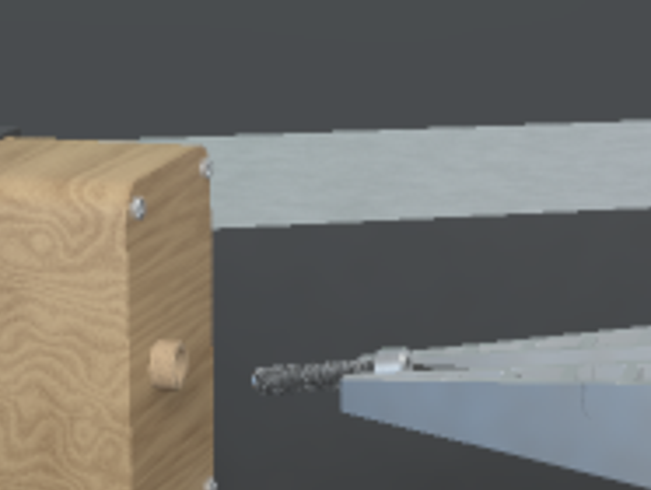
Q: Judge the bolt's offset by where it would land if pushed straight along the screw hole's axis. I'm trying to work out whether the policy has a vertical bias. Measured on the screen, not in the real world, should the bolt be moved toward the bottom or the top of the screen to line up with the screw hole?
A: Top
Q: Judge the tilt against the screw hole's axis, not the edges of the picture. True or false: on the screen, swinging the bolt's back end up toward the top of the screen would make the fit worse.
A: True
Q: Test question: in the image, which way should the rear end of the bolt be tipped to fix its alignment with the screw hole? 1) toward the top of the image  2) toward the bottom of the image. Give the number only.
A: 2
